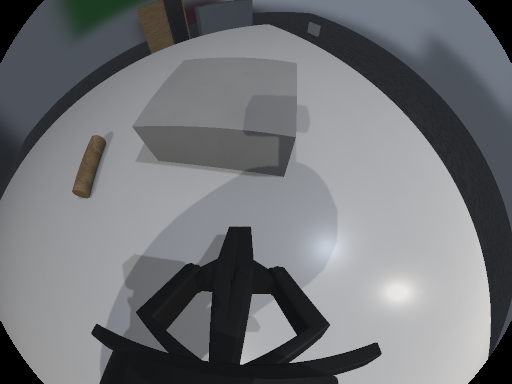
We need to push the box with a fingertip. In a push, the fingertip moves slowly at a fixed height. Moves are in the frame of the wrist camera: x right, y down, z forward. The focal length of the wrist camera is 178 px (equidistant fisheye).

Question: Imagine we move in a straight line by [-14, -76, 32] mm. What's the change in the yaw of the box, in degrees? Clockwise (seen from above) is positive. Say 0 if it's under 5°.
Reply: 0

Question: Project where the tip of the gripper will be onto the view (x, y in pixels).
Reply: [228, 136]

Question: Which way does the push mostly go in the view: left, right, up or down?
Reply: up

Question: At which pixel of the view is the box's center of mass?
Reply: [225, 105]
